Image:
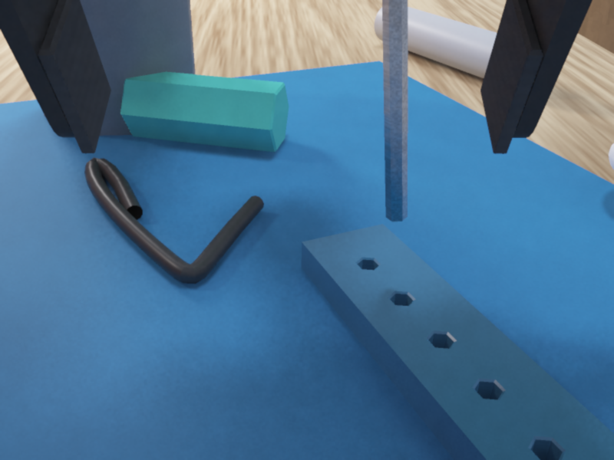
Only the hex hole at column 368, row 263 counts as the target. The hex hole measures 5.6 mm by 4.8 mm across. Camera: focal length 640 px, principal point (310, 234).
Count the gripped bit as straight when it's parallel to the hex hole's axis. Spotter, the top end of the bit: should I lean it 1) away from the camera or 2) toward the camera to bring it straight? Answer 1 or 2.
2

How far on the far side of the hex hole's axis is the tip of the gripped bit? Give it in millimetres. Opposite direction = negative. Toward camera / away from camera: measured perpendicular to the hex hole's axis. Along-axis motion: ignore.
-8.3

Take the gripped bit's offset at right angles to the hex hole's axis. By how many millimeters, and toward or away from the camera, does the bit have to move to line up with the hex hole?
8.3 mm away from the camera.

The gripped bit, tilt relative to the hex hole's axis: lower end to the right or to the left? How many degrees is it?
5.6 deg right

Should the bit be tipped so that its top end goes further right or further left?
right

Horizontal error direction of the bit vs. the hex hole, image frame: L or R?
R
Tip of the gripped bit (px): (396, 218)
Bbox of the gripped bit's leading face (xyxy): [386, 213, 406, 222]
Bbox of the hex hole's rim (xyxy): [358, 258, 378, 269]
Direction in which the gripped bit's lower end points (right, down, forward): [0.07, 0.88, 0.48]
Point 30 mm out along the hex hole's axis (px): (376, 156)
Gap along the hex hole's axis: 18.7 mm
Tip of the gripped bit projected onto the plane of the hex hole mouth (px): (389, 284)
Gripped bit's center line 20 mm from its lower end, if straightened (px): (405, 136)
